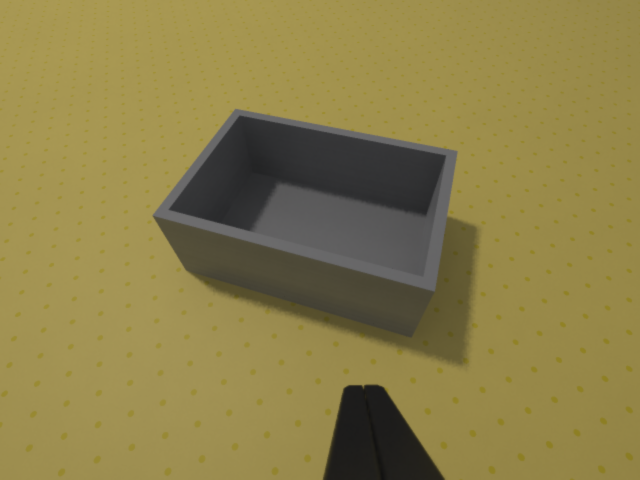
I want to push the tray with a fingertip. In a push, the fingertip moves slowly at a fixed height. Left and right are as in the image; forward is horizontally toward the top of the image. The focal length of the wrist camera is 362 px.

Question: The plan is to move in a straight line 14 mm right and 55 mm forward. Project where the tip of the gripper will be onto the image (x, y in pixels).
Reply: (390, 228)

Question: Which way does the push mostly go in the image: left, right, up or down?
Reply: up

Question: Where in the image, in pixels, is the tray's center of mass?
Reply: (316, 219)

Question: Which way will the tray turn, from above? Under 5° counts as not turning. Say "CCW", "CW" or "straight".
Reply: CCW
